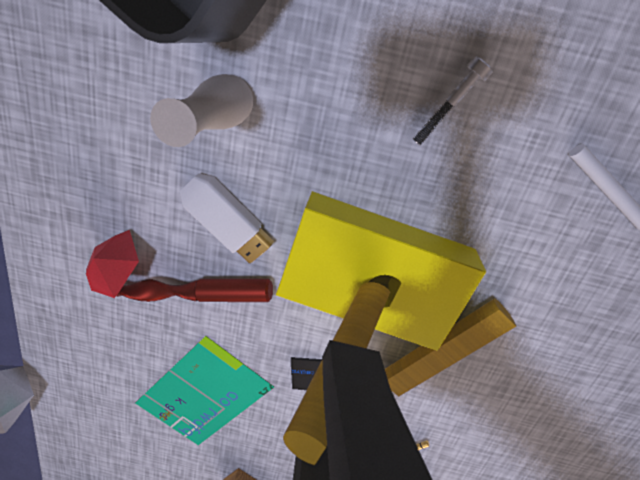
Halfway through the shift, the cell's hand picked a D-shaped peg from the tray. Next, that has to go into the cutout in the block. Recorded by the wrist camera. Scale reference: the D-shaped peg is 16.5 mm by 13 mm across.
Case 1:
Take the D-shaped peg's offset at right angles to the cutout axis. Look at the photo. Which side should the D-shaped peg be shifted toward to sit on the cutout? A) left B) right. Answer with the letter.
B
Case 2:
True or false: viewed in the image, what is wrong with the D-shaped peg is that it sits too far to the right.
False
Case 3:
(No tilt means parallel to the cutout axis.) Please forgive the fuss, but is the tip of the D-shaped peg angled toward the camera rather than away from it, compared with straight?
Yes
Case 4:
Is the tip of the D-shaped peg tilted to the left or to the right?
The tip is tilted to the right.
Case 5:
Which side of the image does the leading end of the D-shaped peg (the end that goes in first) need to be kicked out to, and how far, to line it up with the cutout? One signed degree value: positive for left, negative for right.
17°
